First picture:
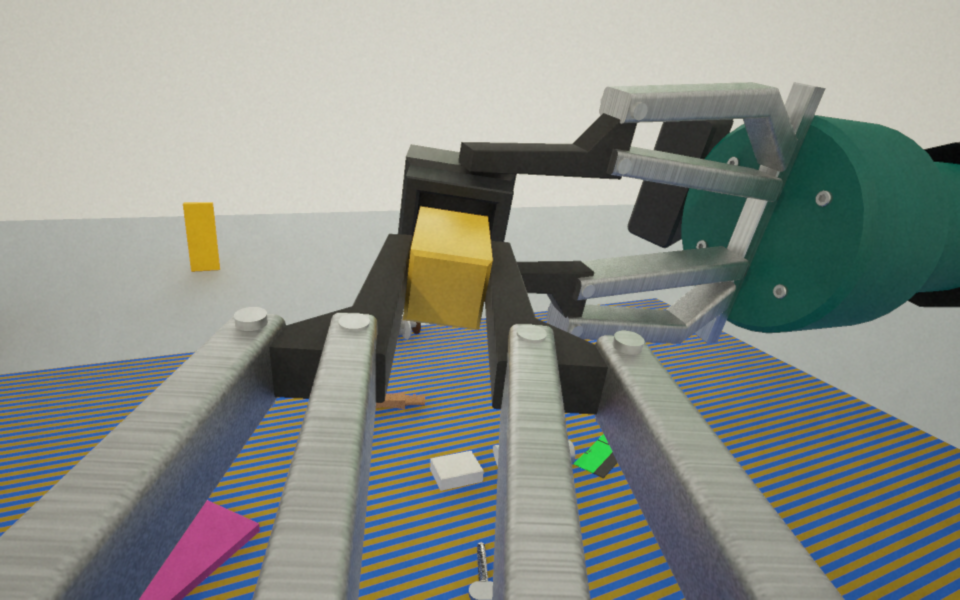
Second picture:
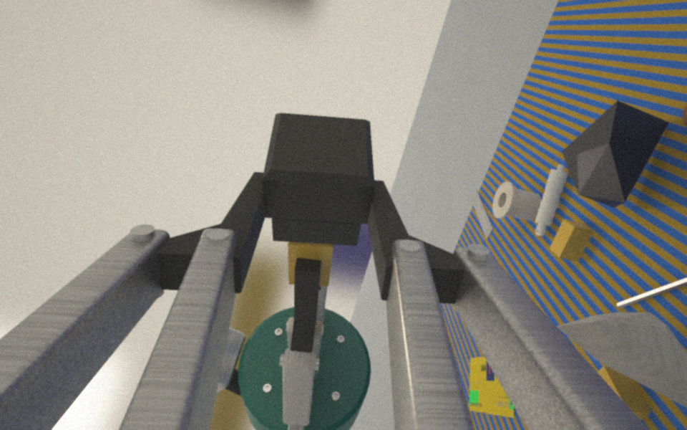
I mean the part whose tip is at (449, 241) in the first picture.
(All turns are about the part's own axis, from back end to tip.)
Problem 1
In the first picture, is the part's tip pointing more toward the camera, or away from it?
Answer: Away

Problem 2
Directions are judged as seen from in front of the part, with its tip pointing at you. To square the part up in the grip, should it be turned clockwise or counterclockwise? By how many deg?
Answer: Clockwise, 4 degrees

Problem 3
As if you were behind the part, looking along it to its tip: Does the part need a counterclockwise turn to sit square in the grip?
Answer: Yes

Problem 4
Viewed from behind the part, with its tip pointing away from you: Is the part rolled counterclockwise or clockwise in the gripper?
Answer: Clockwise

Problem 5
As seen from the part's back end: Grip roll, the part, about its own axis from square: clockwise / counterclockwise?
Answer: Clockwise

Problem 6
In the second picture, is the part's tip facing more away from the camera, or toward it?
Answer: Toward
